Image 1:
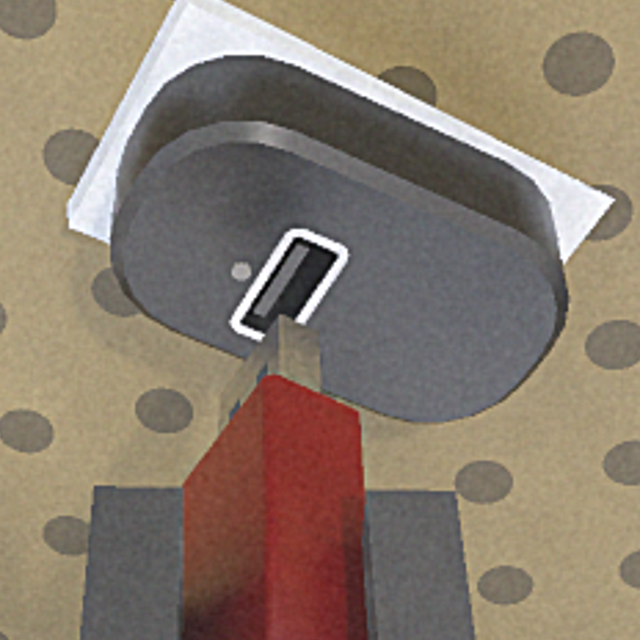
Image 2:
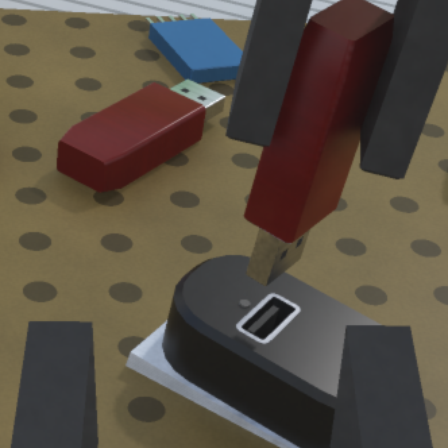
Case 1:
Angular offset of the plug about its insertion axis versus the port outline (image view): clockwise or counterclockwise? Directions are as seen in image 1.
clockwise

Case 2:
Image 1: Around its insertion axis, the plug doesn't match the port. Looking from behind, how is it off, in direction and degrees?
Clockwise by 3°

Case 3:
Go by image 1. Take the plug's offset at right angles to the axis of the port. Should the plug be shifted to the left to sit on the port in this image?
No

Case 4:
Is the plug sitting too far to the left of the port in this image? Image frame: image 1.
Yes

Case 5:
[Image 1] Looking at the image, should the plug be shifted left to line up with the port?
No

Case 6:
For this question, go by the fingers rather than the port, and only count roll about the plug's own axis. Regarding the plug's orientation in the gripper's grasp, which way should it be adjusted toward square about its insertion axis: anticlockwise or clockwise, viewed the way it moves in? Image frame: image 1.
Anticlockwise

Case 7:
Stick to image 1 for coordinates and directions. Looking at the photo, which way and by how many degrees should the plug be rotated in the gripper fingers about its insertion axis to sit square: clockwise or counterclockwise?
counterclockwise, 29°

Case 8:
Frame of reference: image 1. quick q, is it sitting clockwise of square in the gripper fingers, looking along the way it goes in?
yes
